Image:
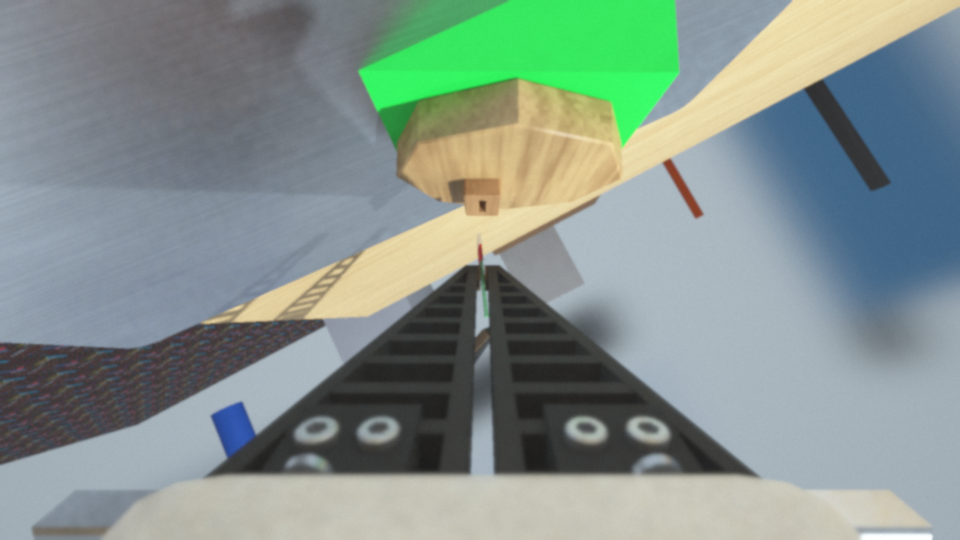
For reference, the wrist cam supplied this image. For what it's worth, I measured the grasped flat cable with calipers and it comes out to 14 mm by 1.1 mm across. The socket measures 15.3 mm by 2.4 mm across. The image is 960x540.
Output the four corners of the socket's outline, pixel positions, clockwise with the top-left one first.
(478, 200), (485, 201), (485, 212), (478, 212)
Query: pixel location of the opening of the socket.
(482, 207)
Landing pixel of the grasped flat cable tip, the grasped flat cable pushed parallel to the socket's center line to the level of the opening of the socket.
(478, 212)
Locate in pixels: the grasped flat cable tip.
(478, 237)
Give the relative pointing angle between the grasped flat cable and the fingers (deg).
66
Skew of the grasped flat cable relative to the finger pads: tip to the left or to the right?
left
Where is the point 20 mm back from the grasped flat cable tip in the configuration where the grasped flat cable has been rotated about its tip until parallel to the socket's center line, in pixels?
(478, 289)
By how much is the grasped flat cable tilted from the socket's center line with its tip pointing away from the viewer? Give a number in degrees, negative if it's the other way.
0
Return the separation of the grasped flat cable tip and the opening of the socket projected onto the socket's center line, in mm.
10
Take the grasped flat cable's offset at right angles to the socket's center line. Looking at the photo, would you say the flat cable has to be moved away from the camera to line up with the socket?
No
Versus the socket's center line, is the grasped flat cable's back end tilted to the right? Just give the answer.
yes
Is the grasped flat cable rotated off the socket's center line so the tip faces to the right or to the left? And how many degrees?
6° left
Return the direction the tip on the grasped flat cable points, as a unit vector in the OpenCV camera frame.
[-0.10, -0.99, 0.14]
